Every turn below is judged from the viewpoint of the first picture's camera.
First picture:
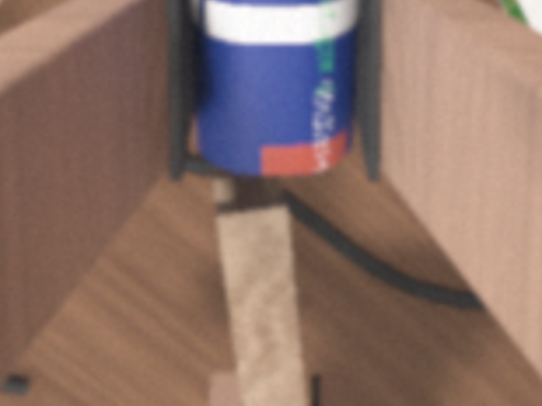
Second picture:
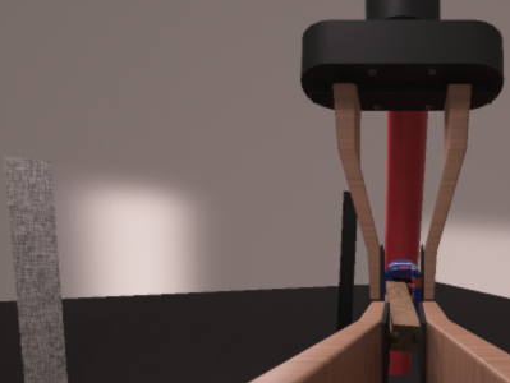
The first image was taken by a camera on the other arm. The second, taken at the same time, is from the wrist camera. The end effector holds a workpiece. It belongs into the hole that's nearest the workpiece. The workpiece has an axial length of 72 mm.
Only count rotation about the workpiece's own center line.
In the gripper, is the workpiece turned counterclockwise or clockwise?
Counterclockwise
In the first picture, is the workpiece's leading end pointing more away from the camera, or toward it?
Toward
